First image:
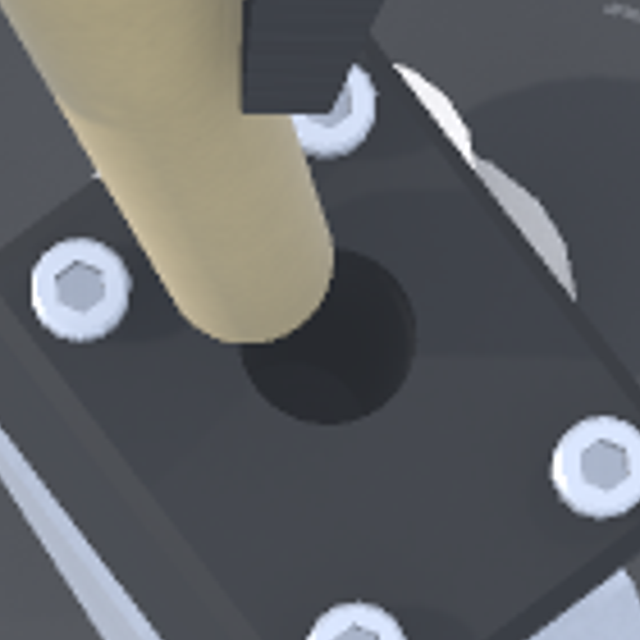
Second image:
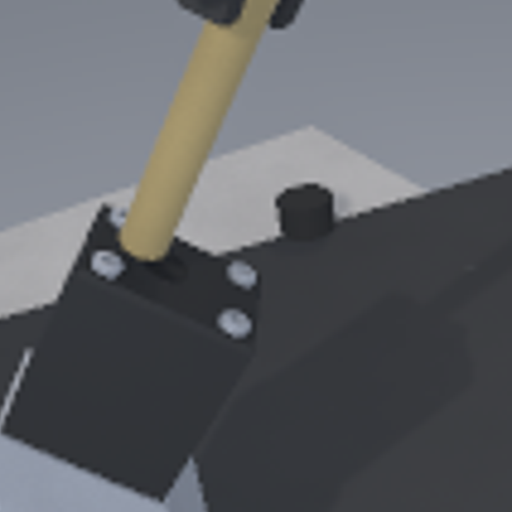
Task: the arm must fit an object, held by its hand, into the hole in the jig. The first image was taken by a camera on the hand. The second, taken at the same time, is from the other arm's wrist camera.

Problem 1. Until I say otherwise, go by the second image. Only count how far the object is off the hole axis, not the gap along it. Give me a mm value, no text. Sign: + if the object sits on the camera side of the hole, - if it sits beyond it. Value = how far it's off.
2.2

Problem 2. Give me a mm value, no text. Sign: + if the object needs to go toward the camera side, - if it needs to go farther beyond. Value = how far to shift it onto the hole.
-2.2

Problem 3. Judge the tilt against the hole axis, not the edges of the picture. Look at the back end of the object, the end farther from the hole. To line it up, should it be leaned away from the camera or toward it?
Away

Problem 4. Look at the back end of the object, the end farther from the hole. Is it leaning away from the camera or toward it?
Toward it

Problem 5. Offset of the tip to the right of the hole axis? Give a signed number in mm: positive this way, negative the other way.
-6.1

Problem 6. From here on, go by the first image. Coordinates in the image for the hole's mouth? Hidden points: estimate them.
[327, 336]

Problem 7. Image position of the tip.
[249, 261]

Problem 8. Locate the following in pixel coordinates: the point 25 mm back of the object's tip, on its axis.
[206, 167]

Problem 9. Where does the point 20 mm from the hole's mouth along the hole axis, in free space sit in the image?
[351, 269]

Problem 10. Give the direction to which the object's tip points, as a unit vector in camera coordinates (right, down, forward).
[0.13, 0.05, 0.99]

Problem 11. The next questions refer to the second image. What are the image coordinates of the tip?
[142, 244]

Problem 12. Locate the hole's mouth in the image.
[165, 264]

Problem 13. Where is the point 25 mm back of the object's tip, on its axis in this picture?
[182, 149]

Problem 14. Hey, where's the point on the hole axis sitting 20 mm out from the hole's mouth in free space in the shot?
[205, 189]

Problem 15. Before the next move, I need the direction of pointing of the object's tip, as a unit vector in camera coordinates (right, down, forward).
[-0.41, 0.77, 0.48]

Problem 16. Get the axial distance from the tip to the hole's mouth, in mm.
3.0 mm

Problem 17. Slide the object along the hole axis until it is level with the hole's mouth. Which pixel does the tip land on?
[136, 255]

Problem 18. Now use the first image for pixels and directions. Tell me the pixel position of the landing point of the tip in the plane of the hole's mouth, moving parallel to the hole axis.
[247, 271]

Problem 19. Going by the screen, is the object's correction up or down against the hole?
The correction is down on the screen.
